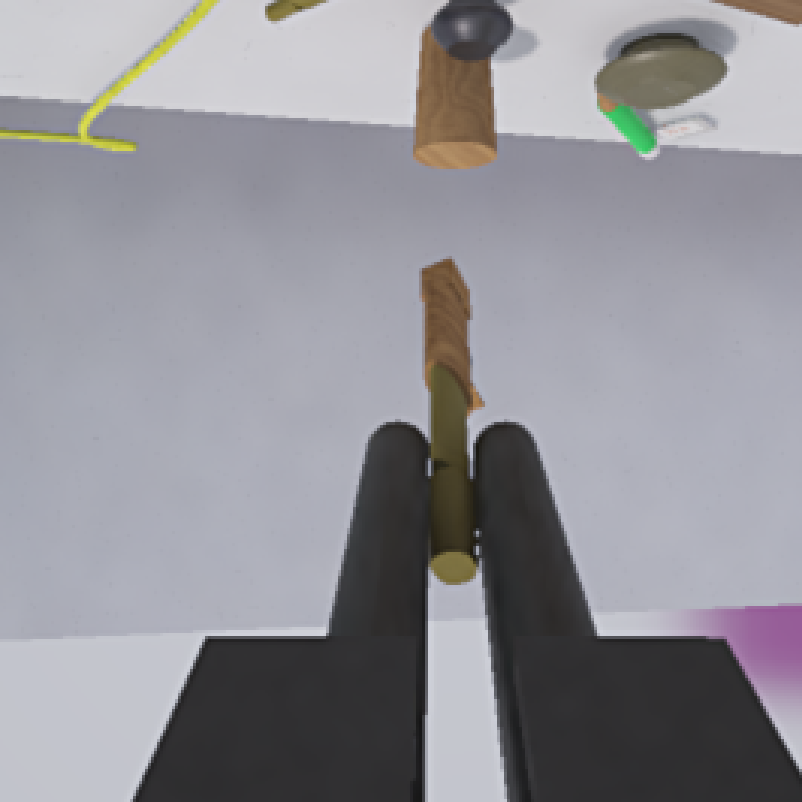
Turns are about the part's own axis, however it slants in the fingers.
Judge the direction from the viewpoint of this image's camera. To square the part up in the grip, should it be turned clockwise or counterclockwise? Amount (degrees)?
26 deg clockwise
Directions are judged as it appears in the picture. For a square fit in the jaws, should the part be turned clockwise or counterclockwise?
clockwise
